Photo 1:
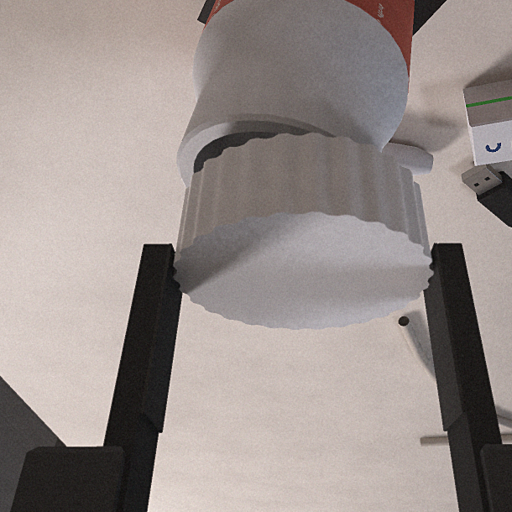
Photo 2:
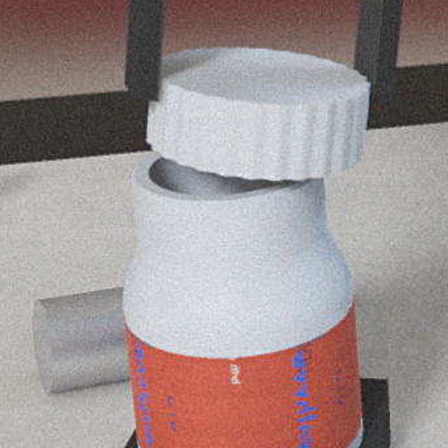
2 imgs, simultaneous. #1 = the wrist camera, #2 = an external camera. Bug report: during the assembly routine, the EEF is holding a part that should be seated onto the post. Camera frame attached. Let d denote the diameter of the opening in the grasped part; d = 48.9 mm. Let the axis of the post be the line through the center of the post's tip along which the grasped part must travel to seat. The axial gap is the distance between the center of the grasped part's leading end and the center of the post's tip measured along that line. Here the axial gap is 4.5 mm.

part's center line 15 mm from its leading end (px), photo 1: (303, 270)

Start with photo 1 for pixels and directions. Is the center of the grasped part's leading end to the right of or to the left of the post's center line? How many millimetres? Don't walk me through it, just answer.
right, 7 mm

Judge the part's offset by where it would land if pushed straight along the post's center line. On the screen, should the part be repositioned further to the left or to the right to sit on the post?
It should be repositioned further to the left.
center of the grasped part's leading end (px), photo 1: (303, 210)
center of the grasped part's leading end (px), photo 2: (255, 144)
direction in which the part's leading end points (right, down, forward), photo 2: [-0.08, 0.98, 0.17]
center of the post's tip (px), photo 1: (275, 188)
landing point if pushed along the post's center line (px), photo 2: (256, 161)

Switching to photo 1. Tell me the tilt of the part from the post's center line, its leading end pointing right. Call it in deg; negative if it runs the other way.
-9

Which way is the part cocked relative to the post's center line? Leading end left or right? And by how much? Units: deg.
left, 9°
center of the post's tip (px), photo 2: (226, 165)
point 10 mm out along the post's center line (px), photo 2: (223, 126)
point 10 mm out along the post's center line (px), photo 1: (266, 224)
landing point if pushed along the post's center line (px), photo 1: (306, 194)
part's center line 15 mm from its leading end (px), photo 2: (260, 84)
